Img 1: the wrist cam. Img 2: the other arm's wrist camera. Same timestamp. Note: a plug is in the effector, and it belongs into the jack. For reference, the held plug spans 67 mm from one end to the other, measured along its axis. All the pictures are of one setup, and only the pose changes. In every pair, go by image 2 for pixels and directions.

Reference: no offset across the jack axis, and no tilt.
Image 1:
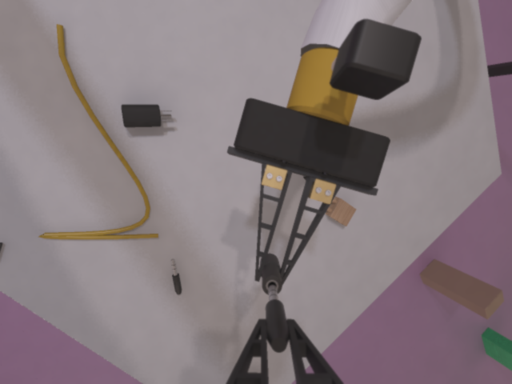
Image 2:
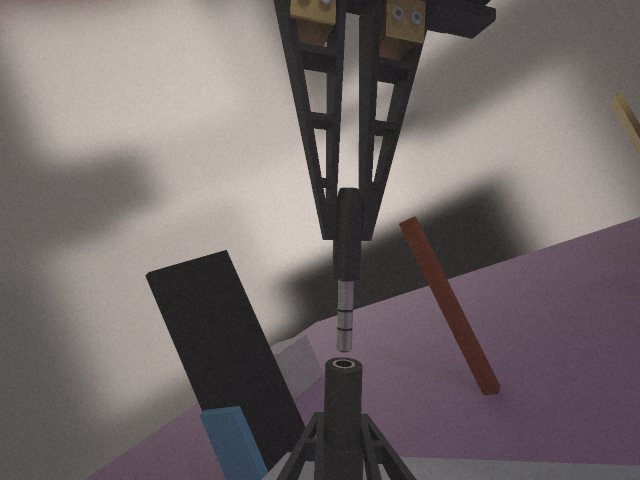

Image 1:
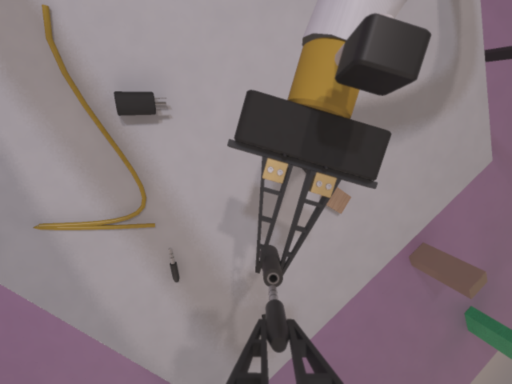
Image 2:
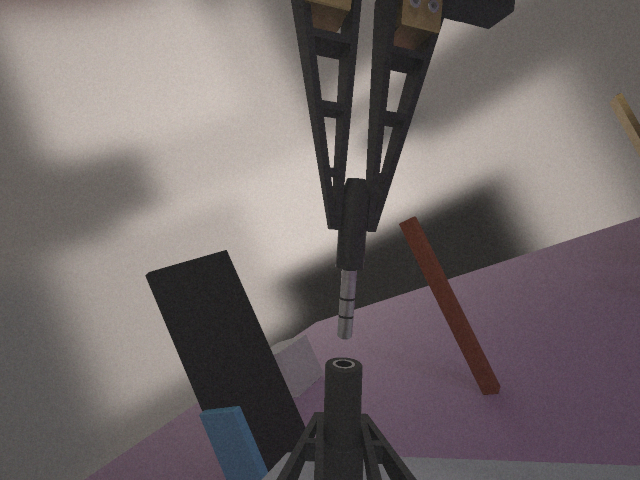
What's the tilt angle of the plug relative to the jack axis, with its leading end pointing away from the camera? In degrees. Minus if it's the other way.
3
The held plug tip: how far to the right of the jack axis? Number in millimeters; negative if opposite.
-0.1
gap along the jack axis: 9.7 mm

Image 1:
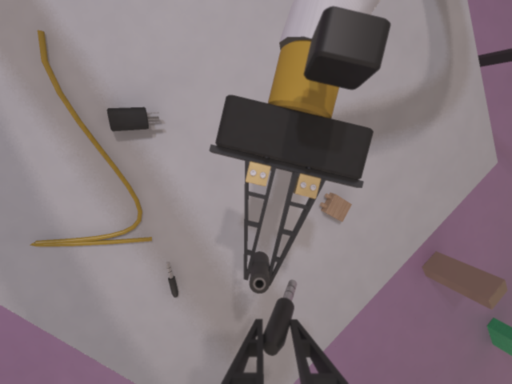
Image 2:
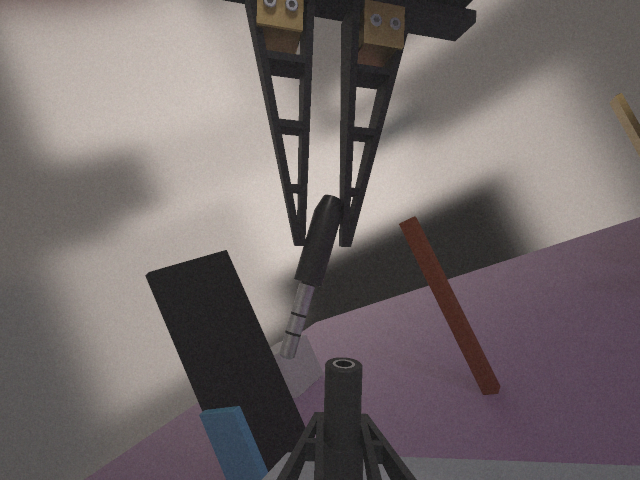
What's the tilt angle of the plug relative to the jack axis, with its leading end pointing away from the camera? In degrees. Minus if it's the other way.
-10
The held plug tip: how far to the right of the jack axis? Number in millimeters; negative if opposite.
-23.1
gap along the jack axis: 4.9 mm

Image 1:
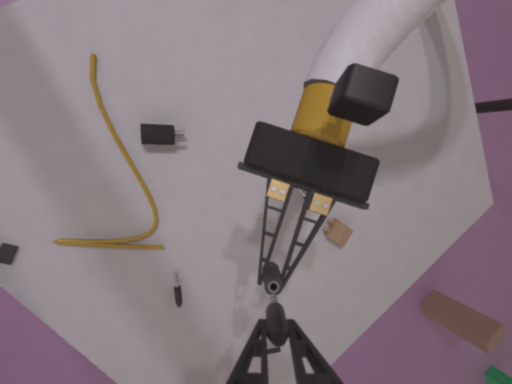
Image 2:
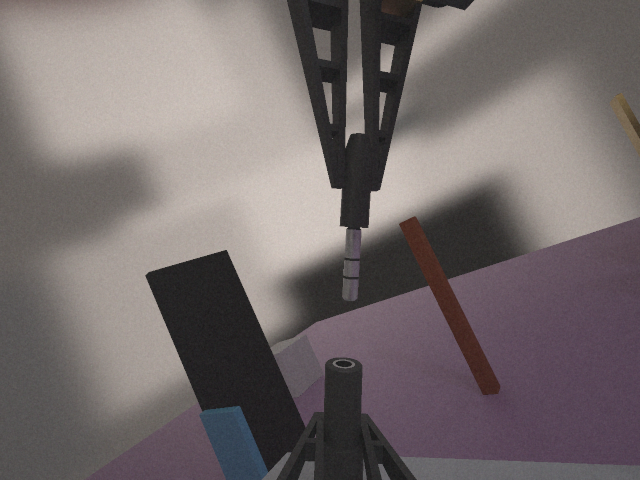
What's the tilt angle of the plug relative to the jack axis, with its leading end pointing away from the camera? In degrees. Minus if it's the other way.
2
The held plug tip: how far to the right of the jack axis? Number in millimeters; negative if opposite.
1.7
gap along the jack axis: 26.5 mm

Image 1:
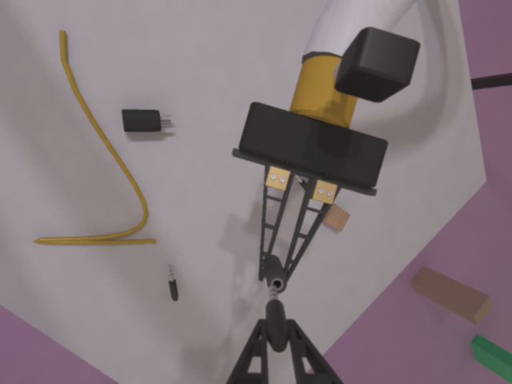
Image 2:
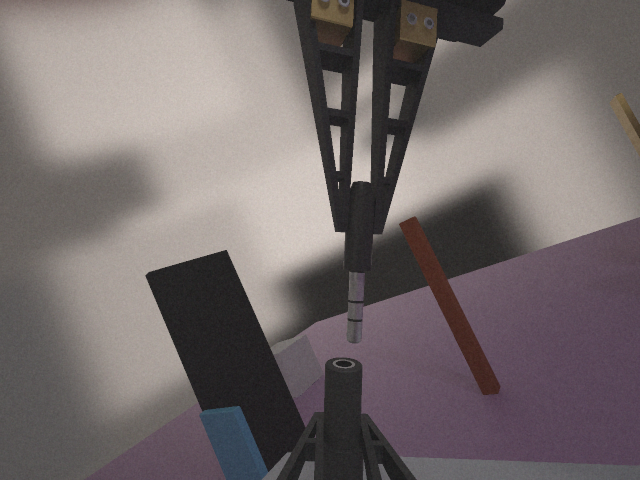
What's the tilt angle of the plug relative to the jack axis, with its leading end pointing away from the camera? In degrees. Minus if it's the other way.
-3
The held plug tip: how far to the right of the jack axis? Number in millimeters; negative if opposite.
3.9
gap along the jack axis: 8.7 mm
